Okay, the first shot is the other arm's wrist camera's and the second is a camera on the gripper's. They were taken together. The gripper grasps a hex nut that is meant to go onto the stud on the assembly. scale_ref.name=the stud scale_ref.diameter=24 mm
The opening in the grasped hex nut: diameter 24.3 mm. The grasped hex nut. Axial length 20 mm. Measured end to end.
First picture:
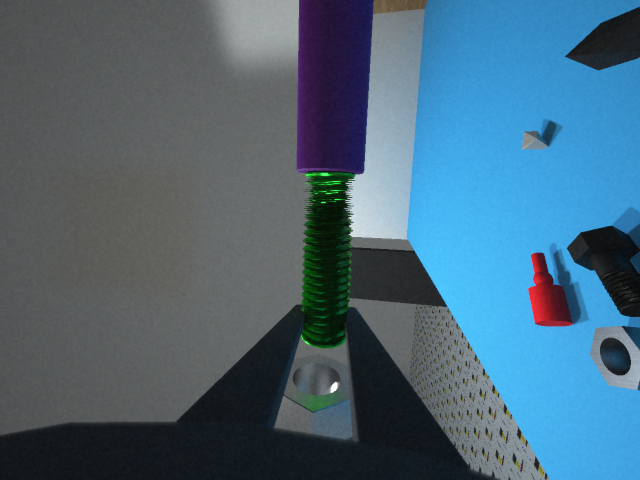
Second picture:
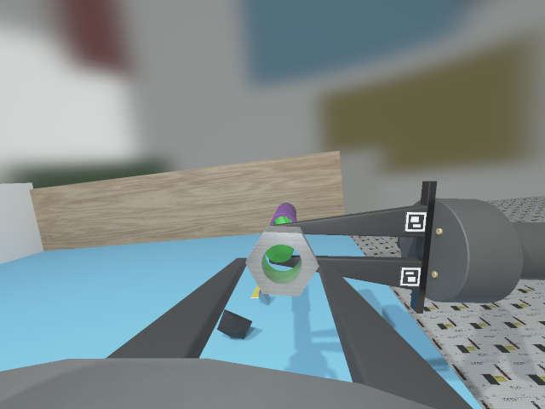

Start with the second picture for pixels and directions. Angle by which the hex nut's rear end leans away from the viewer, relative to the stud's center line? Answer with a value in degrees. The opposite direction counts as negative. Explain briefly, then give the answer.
If it were straight, the hex nut would be seen about 19° from end-on
It's seen about 17° from end-on
Its rear end leans 19 - 17 = 2° toward the viewer, so its leading end points away from the viewer
Answer: -2
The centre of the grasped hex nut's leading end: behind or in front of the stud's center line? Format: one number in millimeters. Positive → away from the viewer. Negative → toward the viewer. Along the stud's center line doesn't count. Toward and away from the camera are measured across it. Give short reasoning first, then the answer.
The second picture: leading end at (282, 253), stud at (278, 248)
The first picture: leading end at (316, 378), stud at (324, 336)
Let g be the gap along the axis, d the offset away from the second picture's camera, and s the offset to the right in the second picture
s ≈ 3.5 mm
In the second picture it looks 2.9 mm out along the axis: 0.31 g + 0.95 d - 0.03 s = 2.9
In the first picture it looks 19.9 mm out along the axis: 0.87 g - 0.06 d + 0.49 s = 19.9
Solving: g = 20.7 mm, d = -3.6 mm
Answer: -3.6
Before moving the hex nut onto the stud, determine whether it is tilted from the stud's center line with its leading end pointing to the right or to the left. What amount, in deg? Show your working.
Leading end at (282, 253)
20 mm back along its center line: (281, 264)
If it were straight, that would be at (281, 264)
The difference has a component of 0.3 px to the right
At about 1.67 px/mm, that's 0.3 / 1.67 = 0.2 mm
Its rear end leans asin(0.2 / 20) = 1° that way, so its leading end points to the left
Answer: 1° left
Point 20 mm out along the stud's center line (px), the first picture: (323, 372)
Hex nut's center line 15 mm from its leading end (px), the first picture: (315, 404)
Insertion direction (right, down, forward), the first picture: [0.03, -0.99, -0.17]
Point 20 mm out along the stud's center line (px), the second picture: (276, 257)
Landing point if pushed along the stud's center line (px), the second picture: (284, 245)
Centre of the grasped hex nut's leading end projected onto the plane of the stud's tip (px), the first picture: (317, 340)
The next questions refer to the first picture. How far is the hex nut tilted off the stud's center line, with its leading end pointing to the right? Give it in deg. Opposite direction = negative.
2
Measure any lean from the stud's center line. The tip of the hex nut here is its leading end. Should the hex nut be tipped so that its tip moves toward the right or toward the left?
Its tip should move toward the left.
